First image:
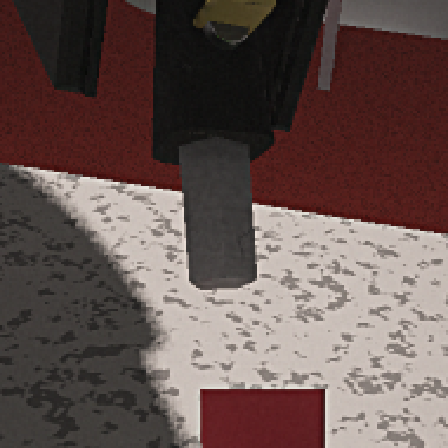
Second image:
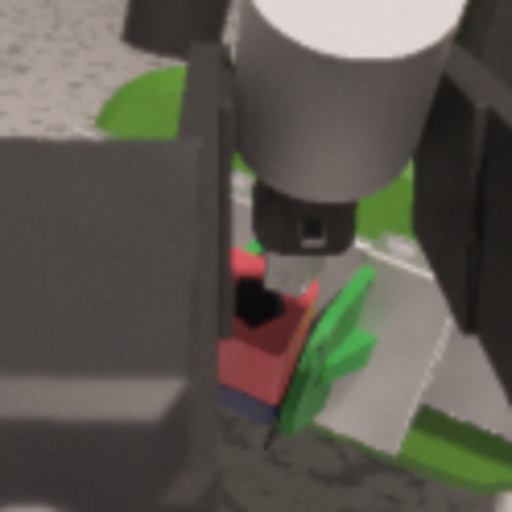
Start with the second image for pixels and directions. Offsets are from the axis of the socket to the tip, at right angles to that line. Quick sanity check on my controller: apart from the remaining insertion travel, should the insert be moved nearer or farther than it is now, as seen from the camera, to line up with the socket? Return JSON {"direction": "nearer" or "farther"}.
{"direction": "farther"}
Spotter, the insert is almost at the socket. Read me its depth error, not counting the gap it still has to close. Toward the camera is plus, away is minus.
+2.1 mm
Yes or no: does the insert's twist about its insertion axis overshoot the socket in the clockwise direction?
No
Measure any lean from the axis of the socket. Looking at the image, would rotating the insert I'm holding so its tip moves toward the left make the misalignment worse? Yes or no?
Yes
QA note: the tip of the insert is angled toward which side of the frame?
Left
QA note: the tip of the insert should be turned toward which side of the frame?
Right
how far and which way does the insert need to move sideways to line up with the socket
4.1 mm left
